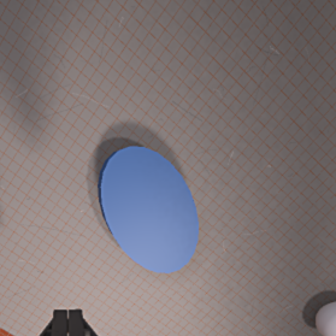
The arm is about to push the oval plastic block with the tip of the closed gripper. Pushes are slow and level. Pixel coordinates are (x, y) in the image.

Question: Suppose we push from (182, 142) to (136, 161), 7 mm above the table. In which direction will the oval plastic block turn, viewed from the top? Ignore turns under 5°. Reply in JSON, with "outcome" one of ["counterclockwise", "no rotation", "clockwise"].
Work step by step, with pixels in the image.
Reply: In the image, it goes mostly left.
The center of mass is at (147, 212).
The push's line passes above the center of mass.
Pushing left, above the center of mass, turns it counterclockwise.
Answer: {"outcome": "counterclockwise"}
